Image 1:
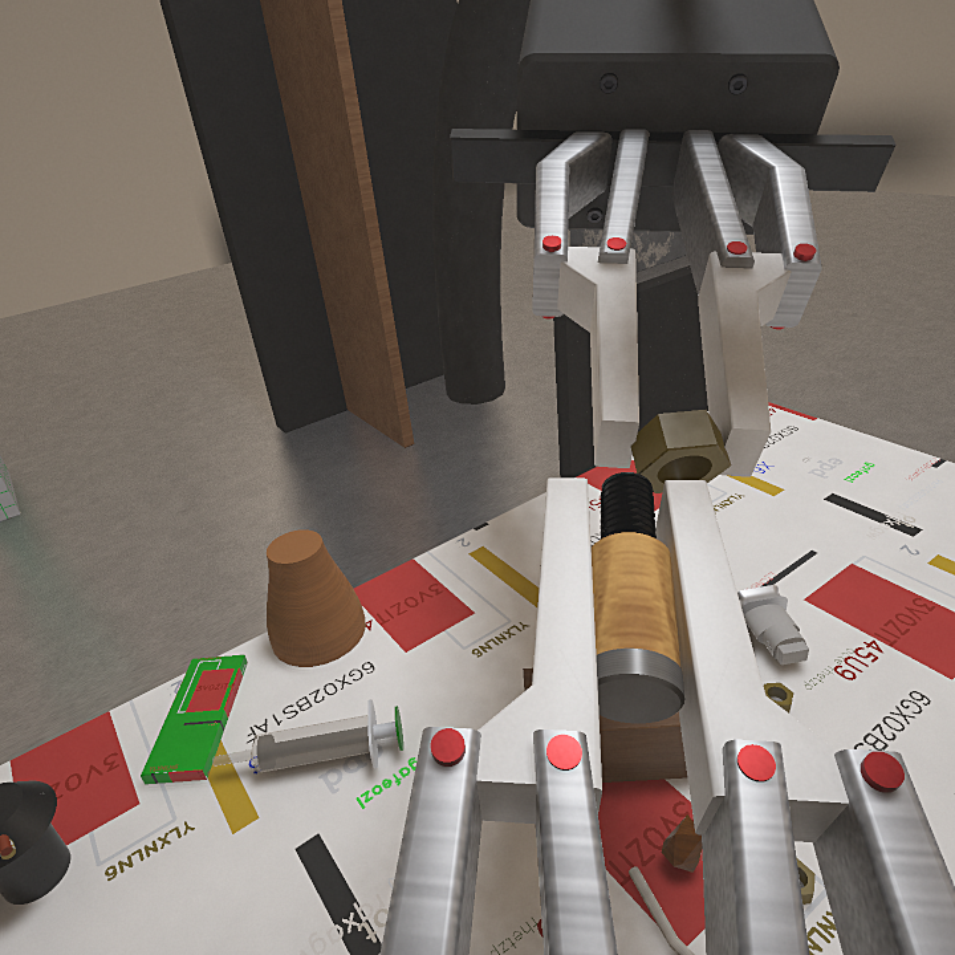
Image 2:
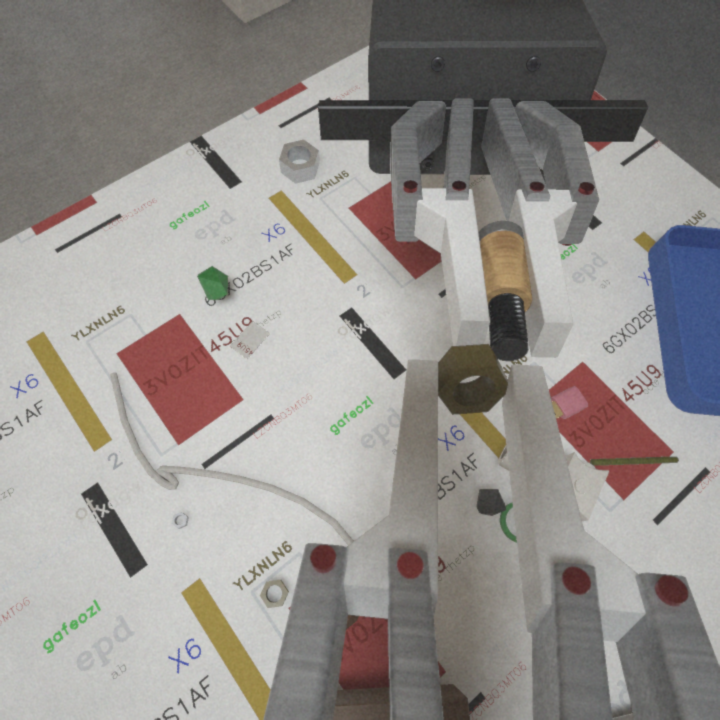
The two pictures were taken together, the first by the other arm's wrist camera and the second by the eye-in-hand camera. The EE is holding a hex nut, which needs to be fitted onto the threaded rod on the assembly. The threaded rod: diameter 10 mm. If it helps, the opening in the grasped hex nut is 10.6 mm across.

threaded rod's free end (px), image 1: x=626, y=488
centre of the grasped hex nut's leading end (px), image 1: x=684, y=471
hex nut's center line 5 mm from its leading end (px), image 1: x=678, y=450
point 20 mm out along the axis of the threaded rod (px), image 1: x=624, y=420
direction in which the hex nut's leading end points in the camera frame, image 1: [0.07, 0.84, -0.54]
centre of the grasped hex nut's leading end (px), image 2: x=466, y=367
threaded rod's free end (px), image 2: x=509, y=351
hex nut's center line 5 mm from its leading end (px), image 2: x=470, y=381
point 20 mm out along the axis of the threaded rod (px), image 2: x=515, y=417
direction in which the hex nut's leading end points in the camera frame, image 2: [-0.08, -0.67, 0.74]
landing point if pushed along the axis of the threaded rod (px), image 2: x=465, y=349
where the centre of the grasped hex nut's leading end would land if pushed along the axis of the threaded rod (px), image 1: x=687, y=493

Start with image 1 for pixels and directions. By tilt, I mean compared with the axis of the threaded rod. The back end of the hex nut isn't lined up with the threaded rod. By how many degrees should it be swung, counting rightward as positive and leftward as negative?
+8°

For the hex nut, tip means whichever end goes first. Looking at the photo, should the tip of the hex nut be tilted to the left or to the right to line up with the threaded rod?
To the left.

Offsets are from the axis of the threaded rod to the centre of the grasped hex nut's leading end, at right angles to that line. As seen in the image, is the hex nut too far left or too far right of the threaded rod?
Too far right

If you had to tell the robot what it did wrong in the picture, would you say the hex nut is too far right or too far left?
I'd say it's too far right.

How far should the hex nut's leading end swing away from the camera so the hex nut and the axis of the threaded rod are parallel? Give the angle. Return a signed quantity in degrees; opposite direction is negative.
-13

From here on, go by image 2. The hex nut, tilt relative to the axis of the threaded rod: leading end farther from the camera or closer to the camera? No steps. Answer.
farther

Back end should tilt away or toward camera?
away

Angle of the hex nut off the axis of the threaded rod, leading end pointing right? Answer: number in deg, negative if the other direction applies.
-13

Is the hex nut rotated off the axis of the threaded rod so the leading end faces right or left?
left
